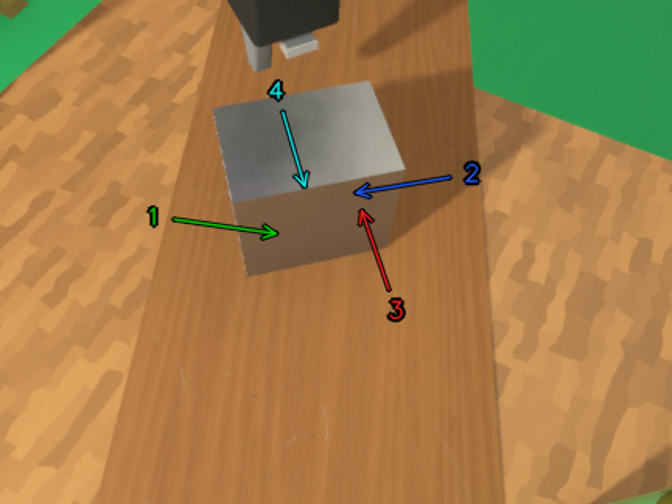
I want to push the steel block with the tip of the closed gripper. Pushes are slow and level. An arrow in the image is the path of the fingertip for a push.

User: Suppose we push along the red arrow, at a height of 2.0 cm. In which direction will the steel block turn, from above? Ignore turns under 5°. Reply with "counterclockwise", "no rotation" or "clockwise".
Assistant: counterclockwise
